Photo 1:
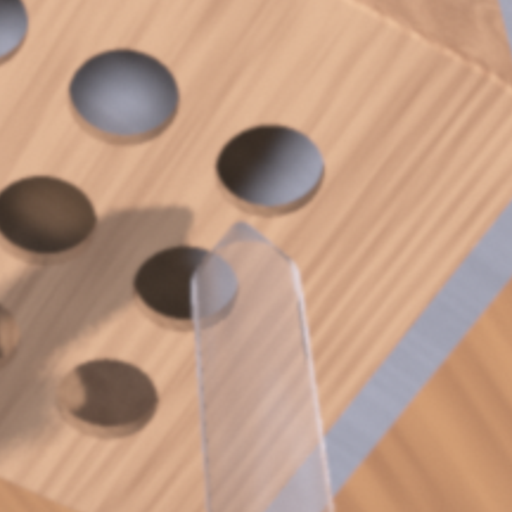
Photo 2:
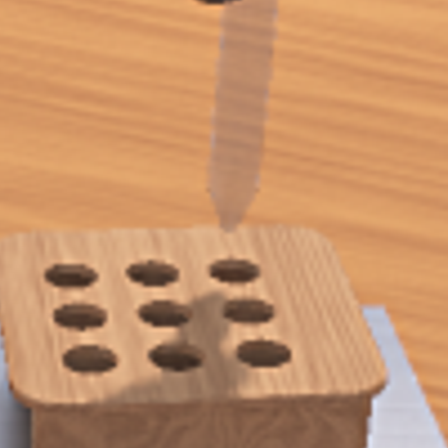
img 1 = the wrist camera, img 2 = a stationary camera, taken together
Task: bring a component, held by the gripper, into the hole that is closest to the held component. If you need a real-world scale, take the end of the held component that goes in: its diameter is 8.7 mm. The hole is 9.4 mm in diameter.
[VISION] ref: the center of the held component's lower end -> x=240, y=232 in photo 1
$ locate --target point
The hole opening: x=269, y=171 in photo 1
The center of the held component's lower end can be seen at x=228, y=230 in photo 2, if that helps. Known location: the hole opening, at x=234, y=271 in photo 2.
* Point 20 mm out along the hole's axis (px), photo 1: x=276, y=309
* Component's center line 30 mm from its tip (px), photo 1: x=264, y=468
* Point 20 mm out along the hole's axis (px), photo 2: x=242, y=160
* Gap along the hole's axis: 8.4 mm
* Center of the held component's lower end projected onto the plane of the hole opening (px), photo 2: x=225, y=276
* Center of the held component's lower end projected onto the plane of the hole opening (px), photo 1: x=239, y=177
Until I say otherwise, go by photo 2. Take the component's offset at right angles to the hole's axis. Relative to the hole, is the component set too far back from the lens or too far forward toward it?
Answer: Too far forward toward the lens, 2.2 mm.
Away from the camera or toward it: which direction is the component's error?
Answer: Toward the camera.
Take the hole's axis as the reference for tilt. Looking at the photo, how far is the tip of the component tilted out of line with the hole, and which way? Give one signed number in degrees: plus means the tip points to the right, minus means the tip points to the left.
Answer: -1.5°
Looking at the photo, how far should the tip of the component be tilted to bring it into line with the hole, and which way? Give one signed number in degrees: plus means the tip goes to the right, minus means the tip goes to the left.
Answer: 1.5°
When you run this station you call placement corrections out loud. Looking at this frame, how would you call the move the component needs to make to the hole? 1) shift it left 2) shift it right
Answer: 2
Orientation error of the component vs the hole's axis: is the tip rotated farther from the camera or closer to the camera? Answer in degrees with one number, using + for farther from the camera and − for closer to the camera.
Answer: -1.8
